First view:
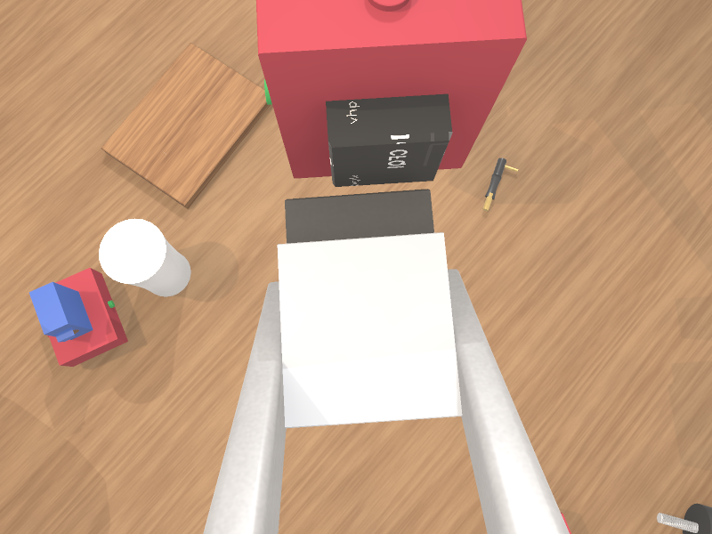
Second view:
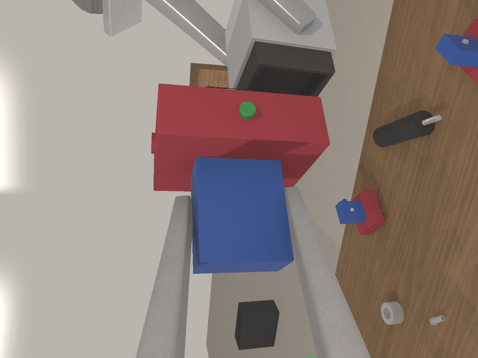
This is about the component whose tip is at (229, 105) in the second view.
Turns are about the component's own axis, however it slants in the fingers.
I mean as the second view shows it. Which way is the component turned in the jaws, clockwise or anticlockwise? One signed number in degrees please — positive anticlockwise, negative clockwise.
-15
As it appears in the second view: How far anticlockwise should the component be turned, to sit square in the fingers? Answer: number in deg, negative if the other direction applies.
15
